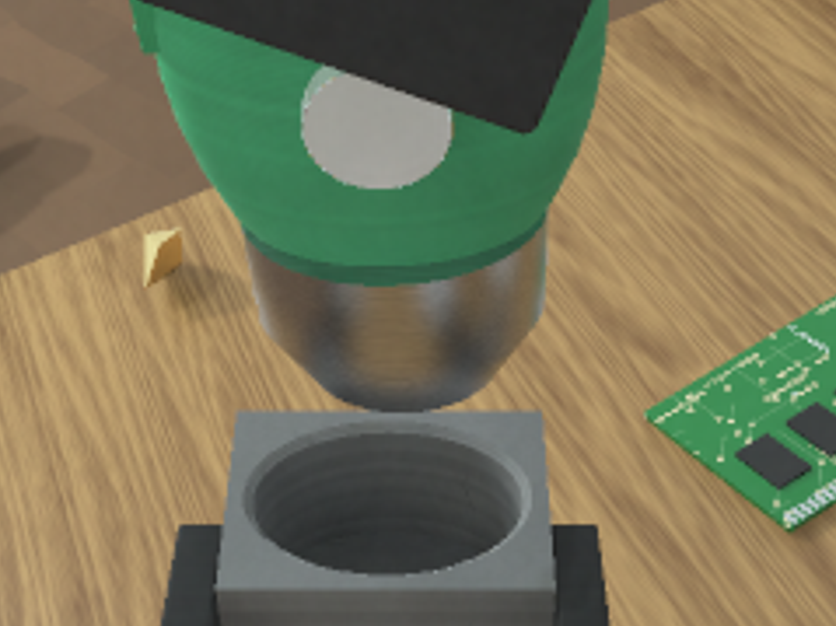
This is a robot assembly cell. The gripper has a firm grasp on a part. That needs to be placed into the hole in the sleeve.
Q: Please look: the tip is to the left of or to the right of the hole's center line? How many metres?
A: Right, 0.0023 m
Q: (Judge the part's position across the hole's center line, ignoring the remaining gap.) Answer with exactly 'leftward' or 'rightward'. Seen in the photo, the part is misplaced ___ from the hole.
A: rightward
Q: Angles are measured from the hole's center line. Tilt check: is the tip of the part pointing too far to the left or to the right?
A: right
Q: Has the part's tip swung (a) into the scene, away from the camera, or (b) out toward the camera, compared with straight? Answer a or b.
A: a
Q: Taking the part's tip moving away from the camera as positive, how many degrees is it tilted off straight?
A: 8.4°
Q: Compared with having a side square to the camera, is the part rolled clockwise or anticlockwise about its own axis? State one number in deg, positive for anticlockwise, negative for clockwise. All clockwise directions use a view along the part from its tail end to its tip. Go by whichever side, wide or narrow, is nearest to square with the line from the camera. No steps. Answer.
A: -3.7
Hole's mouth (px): (387, 494)
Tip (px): (406, 361)
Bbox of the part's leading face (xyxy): [313, 311, 498, 412]
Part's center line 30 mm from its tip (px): (387, 130)
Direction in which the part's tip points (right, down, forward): [0.04, 0.51, 0.86]
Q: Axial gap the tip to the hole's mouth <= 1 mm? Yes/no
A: No
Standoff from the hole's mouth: 0.0199 m
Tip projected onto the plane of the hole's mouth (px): (407, 495)
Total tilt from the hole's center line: 8.8°
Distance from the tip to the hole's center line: 0.0023 m
